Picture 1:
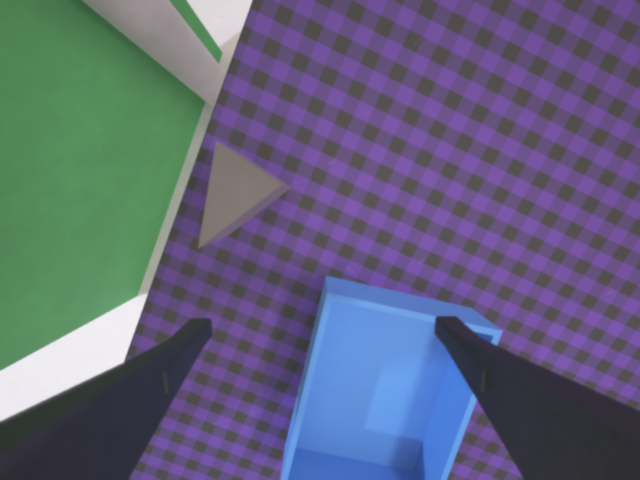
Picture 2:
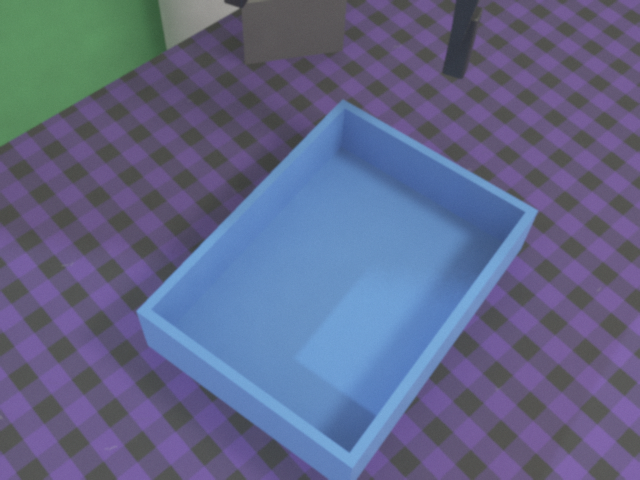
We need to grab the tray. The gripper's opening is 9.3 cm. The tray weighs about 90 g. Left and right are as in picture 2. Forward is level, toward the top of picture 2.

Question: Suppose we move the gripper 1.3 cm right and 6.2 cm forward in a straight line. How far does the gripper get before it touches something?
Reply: All the way
